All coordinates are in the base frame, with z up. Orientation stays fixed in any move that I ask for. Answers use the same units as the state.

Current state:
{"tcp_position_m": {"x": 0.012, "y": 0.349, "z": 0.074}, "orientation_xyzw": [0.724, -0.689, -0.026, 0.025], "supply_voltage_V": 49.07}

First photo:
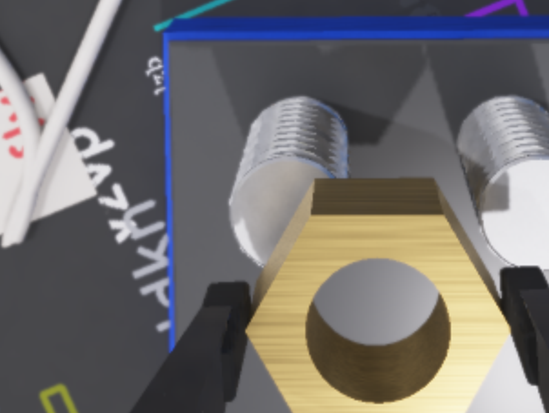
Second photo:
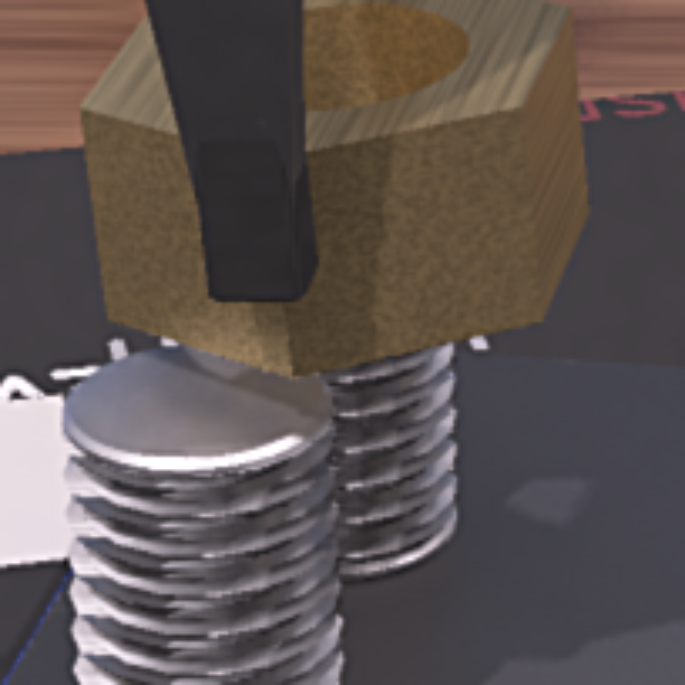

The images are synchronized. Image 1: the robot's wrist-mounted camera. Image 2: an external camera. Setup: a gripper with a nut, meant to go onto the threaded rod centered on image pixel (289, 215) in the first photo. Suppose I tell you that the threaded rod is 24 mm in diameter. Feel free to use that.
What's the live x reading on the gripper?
0.012
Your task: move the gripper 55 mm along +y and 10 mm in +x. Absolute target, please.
{"x": 0.022, "y": 0.404, "z": 0.074}
